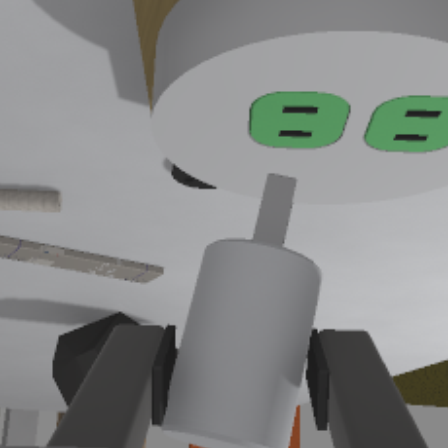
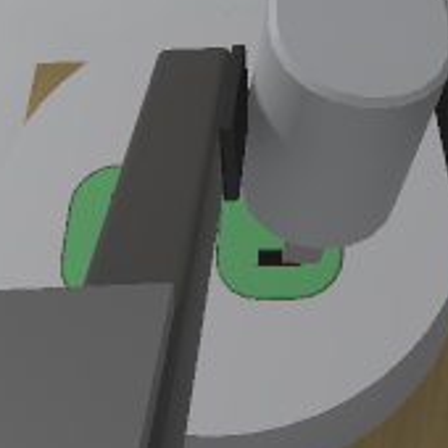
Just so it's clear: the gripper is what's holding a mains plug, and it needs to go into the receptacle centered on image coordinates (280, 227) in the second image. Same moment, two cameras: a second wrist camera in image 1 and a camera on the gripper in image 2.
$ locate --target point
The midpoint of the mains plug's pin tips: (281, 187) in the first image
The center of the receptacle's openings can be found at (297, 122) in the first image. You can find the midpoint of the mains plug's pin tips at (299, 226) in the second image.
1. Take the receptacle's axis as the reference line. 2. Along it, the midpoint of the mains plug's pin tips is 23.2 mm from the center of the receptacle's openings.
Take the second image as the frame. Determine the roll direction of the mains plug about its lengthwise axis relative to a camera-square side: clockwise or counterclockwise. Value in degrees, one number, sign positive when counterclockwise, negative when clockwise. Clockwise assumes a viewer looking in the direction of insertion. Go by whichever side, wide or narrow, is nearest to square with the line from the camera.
+15.5

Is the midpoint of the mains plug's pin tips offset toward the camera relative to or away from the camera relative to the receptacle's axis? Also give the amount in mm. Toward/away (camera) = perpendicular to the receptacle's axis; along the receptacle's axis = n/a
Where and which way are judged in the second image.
13.5 mm toward

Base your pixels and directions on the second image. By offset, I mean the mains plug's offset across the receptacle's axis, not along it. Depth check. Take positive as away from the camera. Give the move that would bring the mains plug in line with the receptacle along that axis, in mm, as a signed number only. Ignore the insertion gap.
+13.5

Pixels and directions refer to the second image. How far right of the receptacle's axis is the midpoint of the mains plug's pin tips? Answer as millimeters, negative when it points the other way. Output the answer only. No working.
+3.4

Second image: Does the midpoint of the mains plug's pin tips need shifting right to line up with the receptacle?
no
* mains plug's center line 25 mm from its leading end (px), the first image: (256, 294)
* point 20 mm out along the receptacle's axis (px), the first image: (297, 197)
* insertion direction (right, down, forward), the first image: [0.02, -0.94, 0.35]
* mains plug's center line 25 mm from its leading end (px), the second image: (324, 145)
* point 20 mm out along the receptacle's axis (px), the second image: (273, 171)
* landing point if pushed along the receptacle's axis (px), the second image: (305, 289)
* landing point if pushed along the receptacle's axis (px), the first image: (281, 95)

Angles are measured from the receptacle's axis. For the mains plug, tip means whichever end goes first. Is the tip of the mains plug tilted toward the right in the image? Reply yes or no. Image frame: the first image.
yes

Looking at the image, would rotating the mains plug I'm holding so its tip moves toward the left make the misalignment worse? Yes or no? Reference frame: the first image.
No
